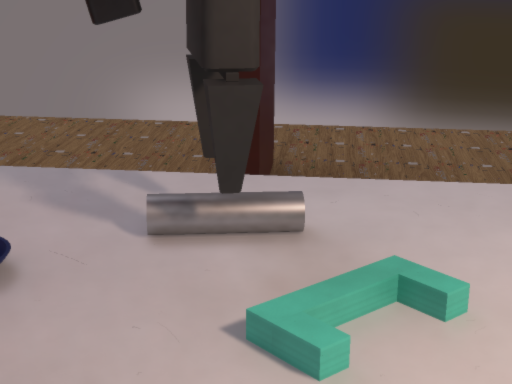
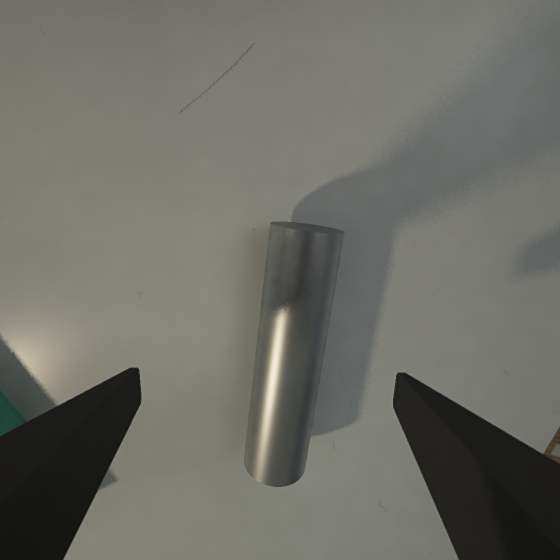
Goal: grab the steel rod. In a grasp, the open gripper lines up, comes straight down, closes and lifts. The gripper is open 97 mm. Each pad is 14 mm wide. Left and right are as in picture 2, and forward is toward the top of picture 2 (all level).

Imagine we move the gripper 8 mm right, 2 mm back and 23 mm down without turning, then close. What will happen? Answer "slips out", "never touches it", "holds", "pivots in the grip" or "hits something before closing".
slips out

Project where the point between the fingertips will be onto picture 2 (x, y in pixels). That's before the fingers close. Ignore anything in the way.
(287, 362)

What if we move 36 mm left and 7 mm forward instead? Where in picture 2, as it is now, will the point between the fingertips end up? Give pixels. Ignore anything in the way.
(173, 369)

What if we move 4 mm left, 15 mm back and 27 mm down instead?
(260, 383)

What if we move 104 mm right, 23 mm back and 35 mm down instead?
(477, 386)
